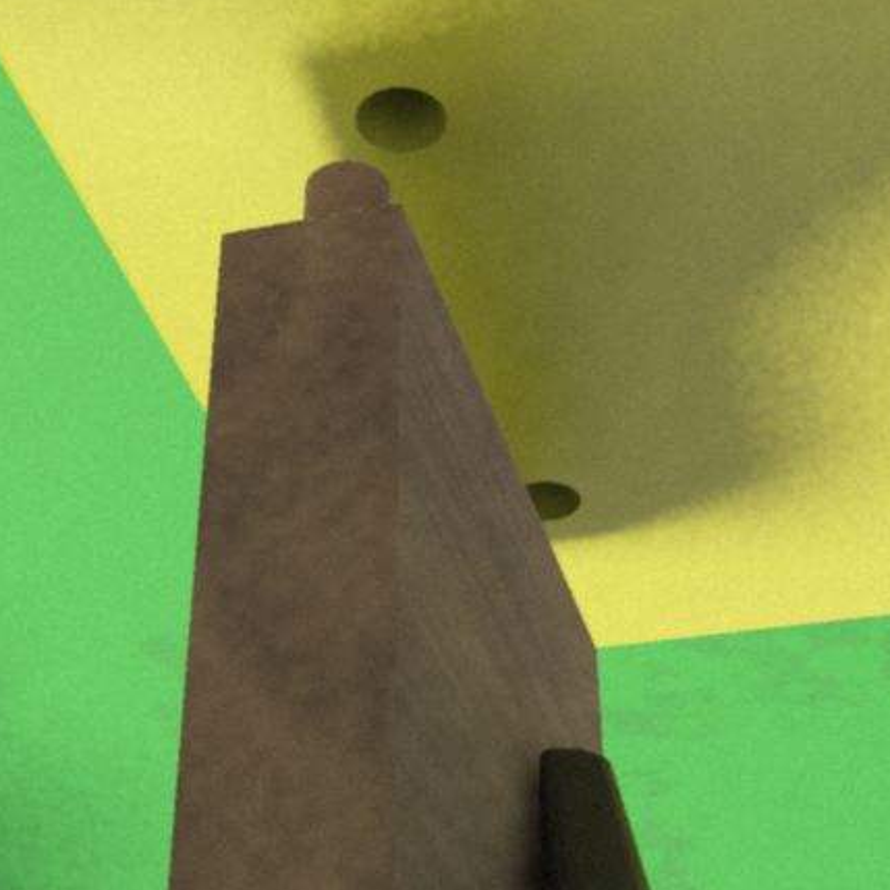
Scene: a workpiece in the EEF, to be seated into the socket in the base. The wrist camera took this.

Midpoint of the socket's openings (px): [481, 334]
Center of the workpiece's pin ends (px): [439, 375]
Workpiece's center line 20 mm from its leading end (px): [441, 674]
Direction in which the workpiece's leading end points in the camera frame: [0.00, -0.80, 0.59]
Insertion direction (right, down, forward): [0.01, -0.77, 0.63]
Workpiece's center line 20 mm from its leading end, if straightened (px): [436, 666]
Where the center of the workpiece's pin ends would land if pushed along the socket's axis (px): [439, 343]
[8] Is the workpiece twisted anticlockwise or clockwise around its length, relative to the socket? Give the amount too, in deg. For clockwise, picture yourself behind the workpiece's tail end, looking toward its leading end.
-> Anticlockwise, 1°
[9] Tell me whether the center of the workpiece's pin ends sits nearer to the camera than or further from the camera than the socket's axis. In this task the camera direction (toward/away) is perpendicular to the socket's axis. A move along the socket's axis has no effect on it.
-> Further
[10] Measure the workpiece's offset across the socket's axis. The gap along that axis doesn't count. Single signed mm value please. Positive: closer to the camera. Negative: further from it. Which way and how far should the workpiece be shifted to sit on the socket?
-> 0.9
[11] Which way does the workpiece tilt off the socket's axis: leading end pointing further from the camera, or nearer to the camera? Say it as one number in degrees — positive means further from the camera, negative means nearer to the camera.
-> -3
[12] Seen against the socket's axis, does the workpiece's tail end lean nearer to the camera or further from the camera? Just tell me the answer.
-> Further
